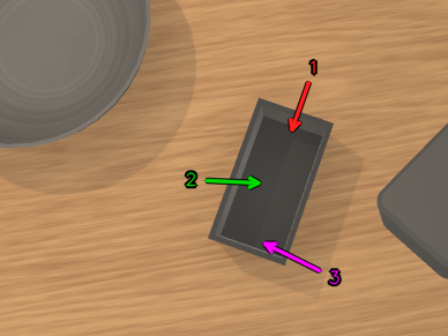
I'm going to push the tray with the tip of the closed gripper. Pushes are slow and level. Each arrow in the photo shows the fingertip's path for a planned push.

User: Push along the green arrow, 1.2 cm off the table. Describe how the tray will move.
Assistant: It slides along with almost no turn.
